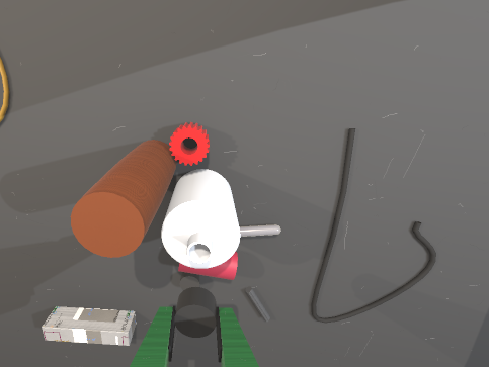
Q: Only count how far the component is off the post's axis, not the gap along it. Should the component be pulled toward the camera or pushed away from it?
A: pulled
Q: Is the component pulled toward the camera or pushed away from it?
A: pushed
